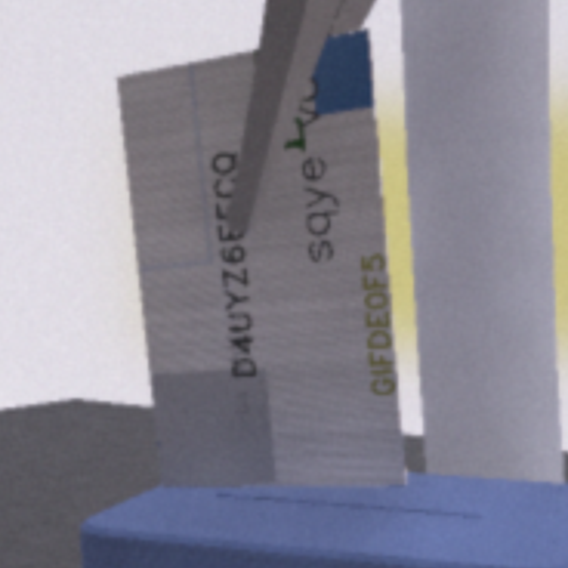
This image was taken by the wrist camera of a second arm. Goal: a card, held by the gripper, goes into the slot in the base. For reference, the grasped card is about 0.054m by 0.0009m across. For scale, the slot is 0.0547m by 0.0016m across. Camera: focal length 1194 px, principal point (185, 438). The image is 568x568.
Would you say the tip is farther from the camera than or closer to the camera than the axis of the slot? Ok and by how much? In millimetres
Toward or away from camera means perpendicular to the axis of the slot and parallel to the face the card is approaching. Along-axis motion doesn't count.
Unclear from this view: somewhere between 5 mm closer and 7 mm farther. A closer look or another angle would help.
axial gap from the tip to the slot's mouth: 3 mm
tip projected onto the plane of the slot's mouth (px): (277, 499)

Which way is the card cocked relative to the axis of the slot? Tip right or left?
right

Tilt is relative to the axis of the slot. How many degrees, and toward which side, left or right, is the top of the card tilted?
6 degrees, left
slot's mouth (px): (342, 505)
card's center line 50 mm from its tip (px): (254, 240)
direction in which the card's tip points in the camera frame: [0.11, 0.98, 0.15]

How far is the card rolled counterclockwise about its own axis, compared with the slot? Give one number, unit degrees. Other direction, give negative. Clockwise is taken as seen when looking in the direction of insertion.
-4
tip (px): (277, 486)
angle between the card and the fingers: 27°
